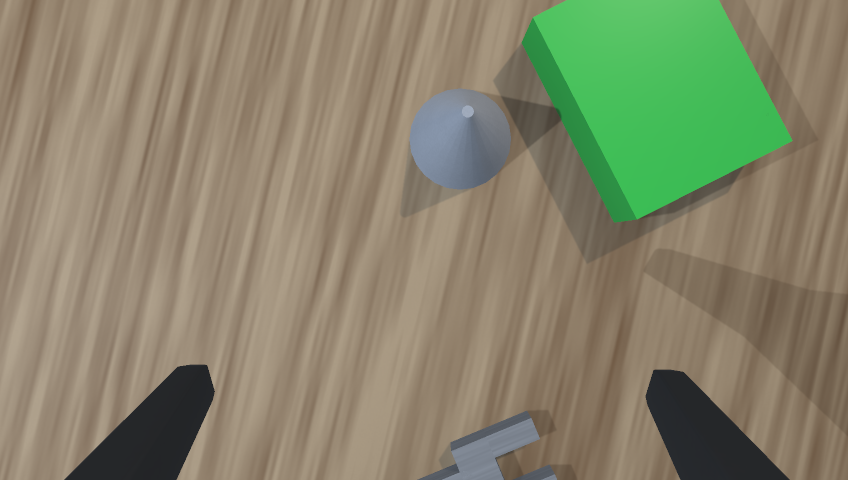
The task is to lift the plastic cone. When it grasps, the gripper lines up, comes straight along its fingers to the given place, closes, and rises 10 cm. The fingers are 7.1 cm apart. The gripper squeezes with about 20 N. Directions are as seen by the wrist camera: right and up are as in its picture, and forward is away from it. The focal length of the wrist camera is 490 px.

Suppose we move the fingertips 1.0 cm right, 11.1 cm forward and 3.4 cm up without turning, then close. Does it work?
No
